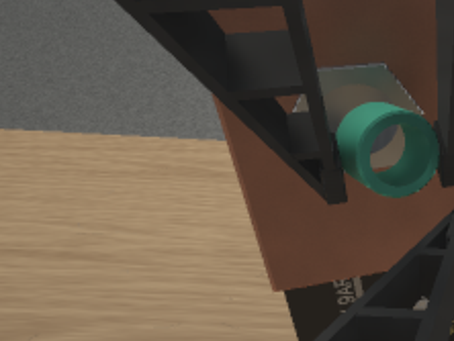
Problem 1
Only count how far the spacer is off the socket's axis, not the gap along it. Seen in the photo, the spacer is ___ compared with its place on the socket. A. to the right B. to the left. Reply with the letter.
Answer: A
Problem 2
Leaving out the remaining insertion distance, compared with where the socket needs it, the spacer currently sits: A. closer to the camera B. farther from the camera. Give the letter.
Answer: A
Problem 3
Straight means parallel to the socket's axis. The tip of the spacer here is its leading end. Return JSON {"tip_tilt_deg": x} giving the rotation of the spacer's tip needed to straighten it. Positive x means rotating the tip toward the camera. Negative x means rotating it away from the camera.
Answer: {"tip_tilt_deg": 14}
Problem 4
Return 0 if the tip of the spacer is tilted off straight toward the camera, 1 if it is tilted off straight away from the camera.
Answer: 1
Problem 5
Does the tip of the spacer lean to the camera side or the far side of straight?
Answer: It leans to the far side, by 14°.
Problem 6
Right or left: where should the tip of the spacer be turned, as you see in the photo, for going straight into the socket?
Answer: right
